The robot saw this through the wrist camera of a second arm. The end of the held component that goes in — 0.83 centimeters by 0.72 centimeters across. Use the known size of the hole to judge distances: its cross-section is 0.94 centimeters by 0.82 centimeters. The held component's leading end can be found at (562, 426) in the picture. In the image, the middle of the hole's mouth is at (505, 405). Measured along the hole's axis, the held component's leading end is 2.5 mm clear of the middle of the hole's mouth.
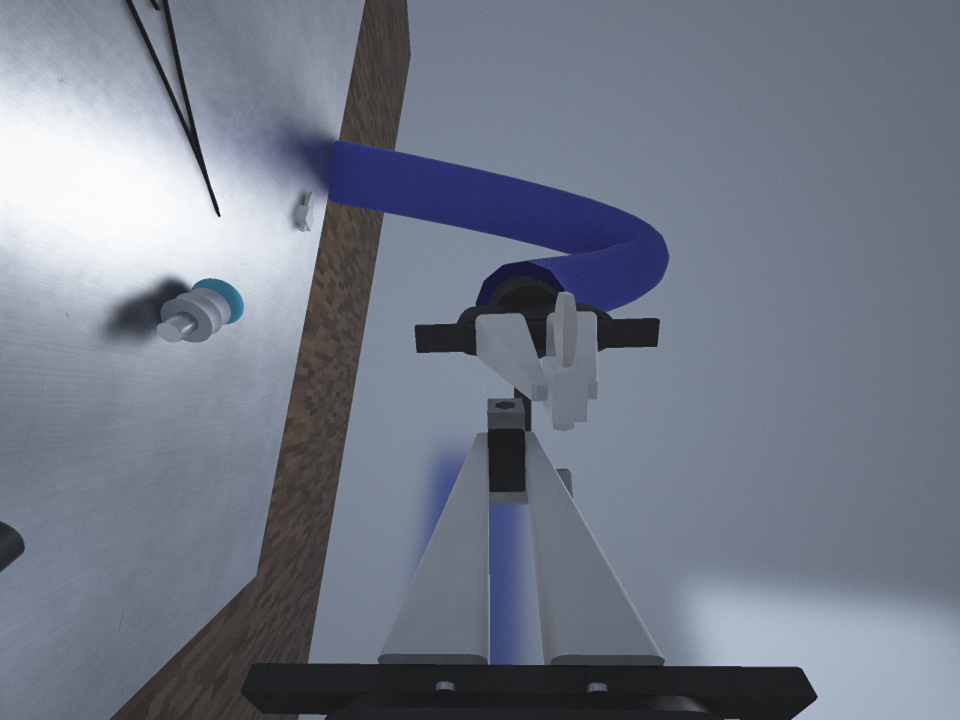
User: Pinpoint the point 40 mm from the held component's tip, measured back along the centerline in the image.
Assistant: (565, 309)
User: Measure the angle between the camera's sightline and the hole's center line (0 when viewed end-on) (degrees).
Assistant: 69°
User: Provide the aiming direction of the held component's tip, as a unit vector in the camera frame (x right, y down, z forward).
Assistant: [0.03, 0.96, 0.27]
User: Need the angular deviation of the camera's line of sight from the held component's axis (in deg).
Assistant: 64°
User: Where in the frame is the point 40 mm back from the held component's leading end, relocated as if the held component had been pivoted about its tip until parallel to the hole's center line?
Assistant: (564, 308)
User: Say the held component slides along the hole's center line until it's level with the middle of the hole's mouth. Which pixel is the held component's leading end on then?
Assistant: (562, 433)
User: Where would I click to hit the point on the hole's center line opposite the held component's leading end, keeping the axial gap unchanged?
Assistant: (505, 399)
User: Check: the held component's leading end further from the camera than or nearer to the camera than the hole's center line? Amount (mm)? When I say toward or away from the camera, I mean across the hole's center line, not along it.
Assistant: nearer, 25.2 mm
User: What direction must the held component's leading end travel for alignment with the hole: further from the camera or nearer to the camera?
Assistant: further
